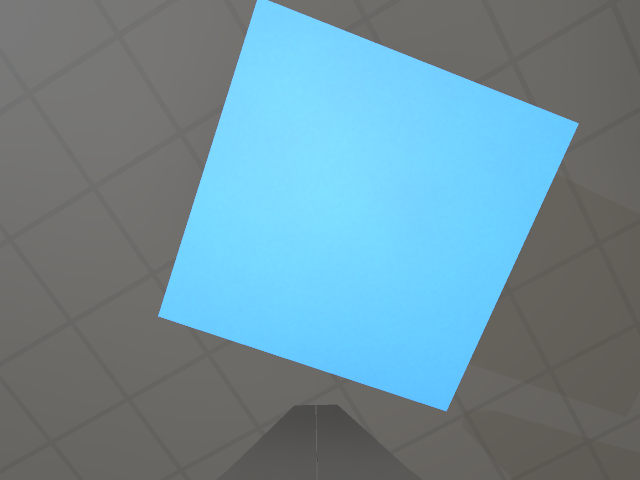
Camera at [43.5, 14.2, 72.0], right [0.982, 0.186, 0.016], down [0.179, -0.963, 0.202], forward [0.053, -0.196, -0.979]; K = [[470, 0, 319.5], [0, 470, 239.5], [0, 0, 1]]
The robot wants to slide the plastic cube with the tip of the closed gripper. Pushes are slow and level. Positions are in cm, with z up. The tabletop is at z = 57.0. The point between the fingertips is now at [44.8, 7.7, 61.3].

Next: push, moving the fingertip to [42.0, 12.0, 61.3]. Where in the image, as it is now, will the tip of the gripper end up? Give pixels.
[229, 225]

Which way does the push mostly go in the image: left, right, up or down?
up

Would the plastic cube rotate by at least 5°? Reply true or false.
true

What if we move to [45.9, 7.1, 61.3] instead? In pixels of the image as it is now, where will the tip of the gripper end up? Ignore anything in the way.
[354, 440]

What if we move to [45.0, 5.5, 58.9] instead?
[309, 433]

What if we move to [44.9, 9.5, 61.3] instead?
[331, 346]

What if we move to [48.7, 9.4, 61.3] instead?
[481, 377]

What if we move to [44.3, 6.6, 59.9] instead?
[289, 416]
